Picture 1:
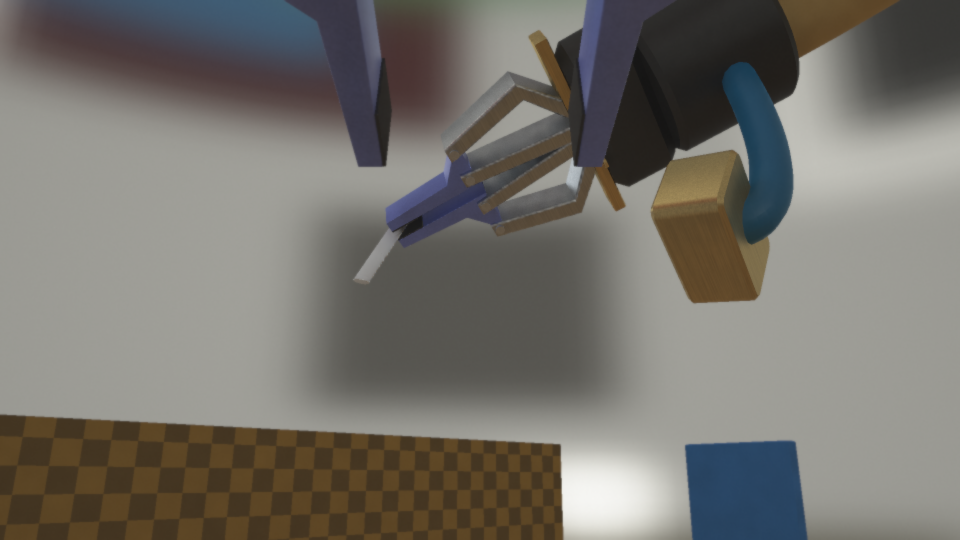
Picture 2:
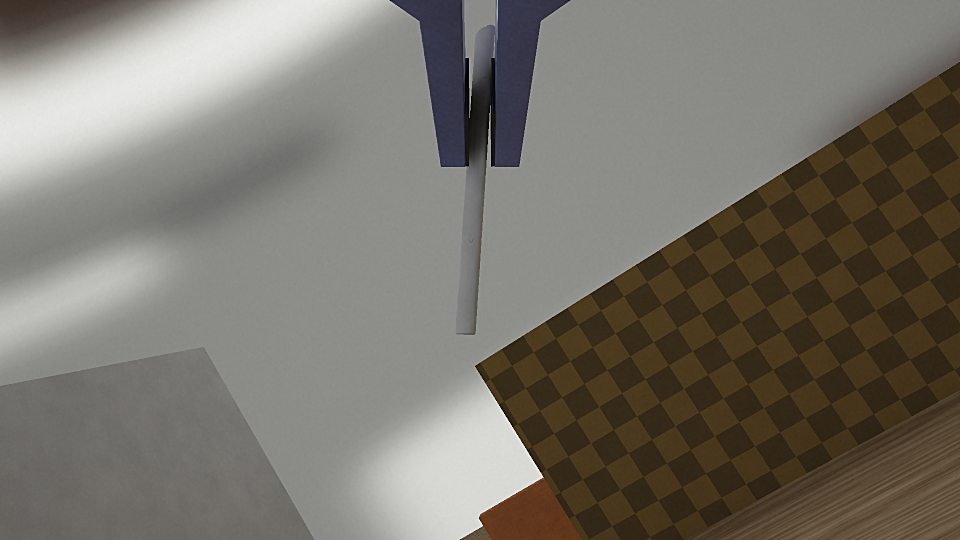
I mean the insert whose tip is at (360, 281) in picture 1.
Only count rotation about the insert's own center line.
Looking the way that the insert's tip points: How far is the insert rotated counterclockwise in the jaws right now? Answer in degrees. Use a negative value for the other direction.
+23

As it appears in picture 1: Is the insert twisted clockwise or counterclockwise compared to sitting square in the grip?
Clockwise

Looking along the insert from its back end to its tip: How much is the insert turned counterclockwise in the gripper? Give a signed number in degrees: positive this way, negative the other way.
+23

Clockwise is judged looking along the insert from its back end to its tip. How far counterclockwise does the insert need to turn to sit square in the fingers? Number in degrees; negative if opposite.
-23
